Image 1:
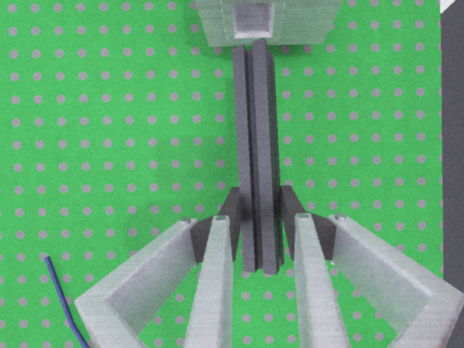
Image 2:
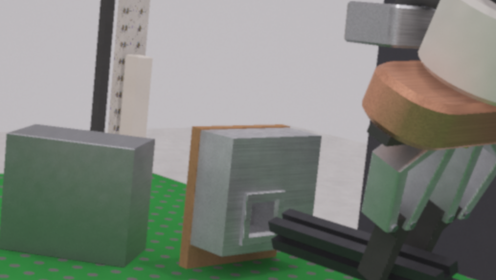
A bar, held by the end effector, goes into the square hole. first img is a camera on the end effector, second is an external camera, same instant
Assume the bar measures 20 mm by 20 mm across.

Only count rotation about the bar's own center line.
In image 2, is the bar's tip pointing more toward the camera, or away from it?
Away
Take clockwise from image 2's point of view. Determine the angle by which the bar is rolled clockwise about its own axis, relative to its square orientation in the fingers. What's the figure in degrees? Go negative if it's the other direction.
-18.9
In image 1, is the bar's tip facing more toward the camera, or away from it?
Away
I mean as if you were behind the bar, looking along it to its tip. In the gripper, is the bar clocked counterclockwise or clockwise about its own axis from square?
Counterclockwise
